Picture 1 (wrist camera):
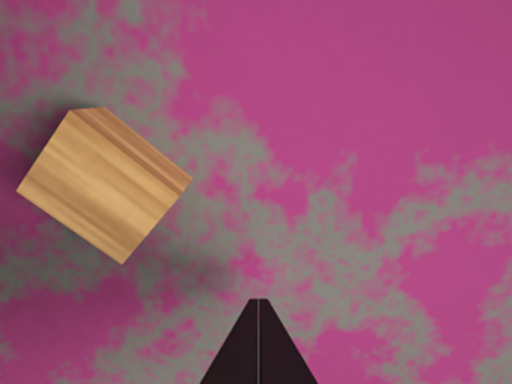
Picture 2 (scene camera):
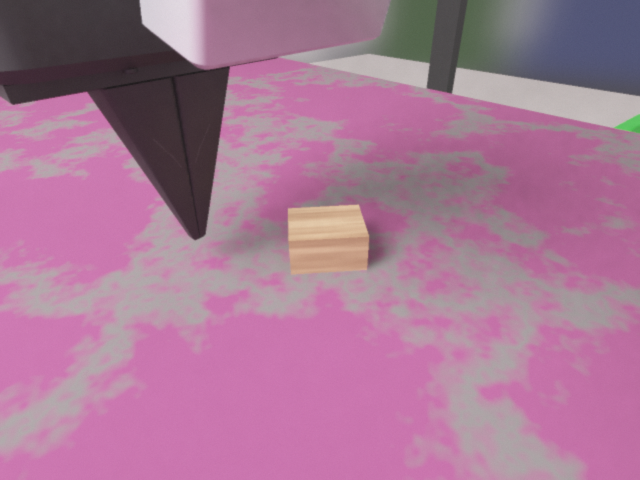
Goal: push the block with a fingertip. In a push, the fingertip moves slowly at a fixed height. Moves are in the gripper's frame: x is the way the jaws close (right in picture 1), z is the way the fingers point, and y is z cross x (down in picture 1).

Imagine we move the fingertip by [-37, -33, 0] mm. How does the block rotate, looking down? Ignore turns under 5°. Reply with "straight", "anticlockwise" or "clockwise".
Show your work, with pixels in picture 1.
The push goes from [258, 302] to [147, 218].
In picture 1, it goes mostly left.
The center of mass is at [112, 184]. Projected to the push's height, it's at [105, 188].
The push's line passes through the center of mass.
Pushing left, through the center of mass, slides it with almost no turn.
Answer: straight
